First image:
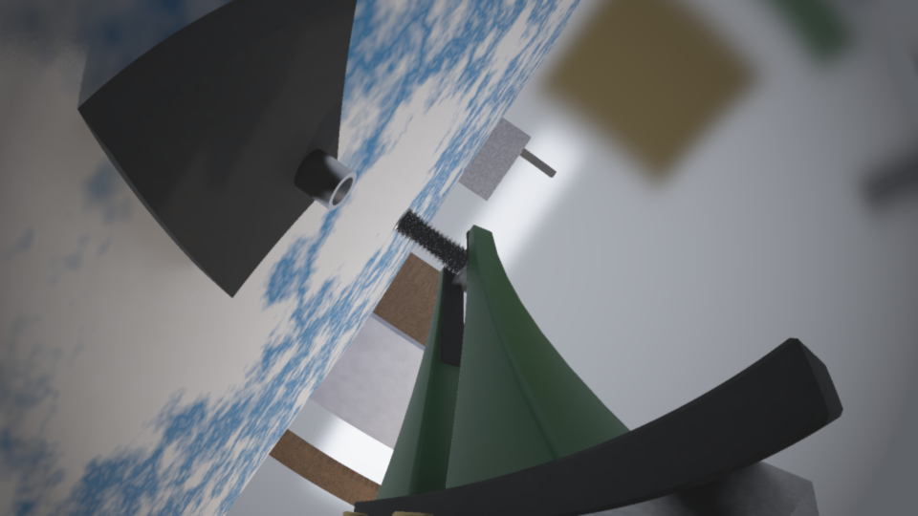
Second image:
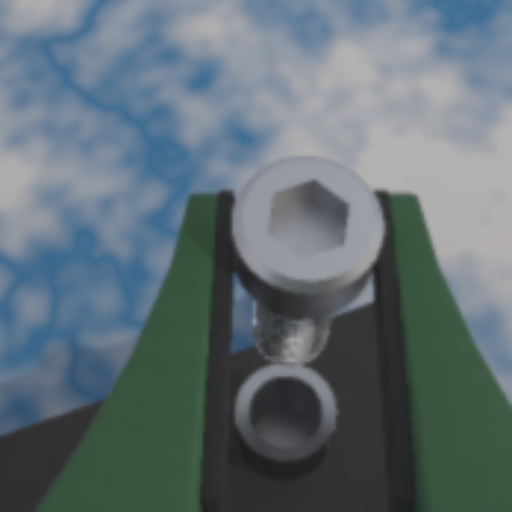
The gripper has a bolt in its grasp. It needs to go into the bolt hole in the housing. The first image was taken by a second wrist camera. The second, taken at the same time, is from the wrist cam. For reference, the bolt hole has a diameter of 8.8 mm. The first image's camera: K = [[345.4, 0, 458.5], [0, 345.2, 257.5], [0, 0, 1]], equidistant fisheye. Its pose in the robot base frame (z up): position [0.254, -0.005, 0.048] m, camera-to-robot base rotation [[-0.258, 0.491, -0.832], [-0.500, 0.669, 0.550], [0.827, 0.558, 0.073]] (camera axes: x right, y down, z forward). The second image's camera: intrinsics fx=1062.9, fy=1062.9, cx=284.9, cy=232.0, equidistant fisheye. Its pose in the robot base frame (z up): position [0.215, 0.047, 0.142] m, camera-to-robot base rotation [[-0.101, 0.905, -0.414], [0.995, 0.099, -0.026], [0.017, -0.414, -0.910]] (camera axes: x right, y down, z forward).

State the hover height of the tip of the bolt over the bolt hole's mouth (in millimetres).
16.7 mm
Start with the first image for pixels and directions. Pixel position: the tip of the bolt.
(401, 218)
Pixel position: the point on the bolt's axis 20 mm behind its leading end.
(462, 262)
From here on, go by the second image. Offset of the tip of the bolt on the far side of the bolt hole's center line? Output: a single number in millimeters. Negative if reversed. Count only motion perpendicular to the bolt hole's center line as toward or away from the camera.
4.2
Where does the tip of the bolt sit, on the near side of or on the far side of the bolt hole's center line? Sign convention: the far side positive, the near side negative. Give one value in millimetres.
4.2
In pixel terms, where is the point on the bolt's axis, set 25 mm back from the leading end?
(306, 233)
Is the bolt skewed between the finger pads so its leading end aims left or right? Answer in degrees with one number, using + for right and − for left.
-3.0
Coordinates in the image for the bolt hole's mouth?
(285, 411)
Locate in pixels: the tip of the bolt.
(289, 331)
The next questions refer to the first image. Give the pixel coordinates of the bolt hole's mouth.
(342, 191)
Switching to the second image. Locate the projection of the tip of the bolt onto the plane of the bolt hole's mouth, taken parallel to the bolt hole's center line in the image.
(286, 377)
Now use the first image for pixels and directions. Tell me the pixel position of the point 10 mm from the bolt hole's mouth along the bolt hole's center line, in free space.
(373, 212)
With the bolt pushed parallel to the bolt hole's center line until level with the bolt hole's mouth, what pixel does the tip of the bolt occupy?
(351, 185)
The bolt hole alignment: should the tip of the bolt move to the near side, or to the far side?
Near side
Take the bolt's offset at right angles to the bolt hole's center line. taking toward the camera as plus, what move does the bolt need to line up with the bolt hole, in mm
+3.3 mm
